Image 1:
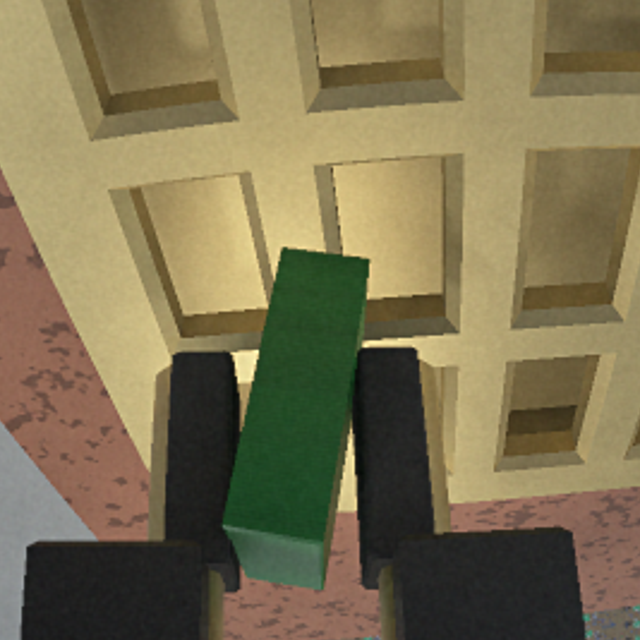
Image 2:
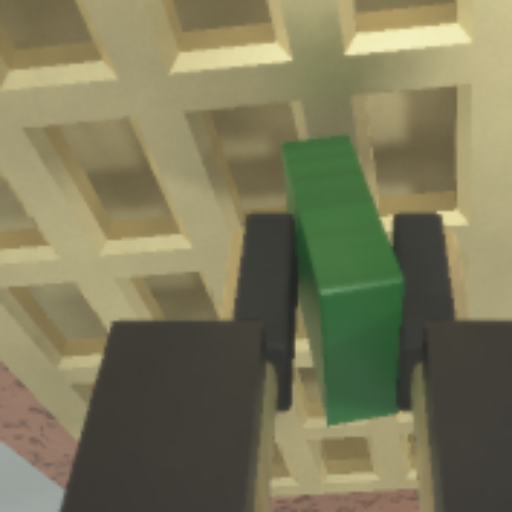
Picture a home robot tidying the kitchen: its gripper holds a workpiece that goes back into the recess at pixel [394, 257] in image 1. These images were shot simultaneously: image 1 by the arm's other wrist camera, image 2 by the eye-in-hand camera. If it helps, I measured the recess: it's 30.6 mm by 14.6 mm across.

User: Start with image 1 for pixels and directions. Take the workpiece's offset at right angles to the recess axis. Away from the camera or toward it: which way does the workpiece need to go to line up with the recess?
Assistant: toward

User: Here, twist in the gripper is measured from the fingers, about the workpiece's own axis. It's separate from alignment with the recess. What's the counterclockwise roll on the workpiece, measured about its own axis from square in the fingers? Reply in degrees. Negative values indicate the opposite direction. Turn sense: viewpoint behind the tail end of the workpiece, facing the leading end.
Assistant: +1

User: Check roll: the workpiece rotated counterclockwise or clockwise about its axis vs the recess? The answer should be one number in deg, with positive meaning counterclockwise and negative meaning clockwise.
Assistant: -7

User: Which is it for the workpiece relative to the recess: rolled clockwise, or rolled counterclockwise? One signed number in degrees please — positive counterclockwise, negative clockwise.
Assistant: -7

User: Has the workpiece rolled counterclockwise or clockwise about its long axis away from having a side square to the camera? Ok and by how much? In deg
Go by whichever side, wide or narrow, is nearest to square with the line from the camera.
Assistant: counterclockwise, 5°

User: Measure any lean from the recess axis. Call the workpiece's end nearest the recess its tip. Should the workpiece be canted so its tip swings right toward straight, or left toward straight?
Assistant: Left

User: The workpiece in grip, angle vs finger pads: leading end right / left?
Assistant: right

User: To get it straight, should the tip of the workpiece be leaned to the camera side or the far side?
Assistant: Lean it 12° to the far side.

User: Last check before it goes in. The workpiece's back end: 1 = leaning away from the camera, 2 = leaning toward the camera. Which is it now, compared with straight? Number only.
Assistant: 1

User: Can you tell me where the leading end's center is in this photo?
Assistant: [326, 306]

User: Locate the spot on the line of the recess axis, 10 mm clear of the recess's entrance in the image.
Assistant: [400, 311]

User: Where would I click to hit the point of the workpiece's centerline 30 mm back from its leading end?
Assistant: [285, 525]

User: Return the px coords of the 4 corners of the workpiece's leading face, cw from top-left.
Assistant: [282, 245], [370, 256], [362, 356], [290, 345]

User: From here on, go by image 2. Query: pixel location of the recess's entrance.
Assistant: [263, 179]

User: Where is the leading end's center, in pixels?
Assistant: [318, 205]

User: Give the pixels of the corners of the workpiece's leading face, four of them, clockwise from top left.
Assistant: [280, 141], [348, 133], [350, 261], [292, 270]

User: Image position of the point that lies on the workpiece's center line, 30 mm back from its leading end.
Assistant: [355, 334]

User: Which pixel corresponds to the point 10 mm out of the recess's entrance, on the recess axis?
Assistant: [260, 225]

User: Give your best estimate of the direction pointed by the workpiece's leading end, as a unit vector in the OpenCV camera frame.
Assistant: [-0.20, -0.63, 0.75]

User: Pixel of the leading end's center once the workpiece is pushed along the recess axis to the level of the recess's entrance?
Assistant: [318, 172]

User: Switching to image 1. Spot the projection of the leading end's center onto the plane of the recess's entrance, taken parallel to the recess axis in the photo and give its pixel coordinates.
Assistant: [324, 266]

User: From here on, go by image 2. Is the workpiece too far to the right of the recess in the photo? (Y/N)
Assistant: Y

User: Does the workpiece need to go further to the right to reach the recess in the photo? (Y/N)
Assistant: N
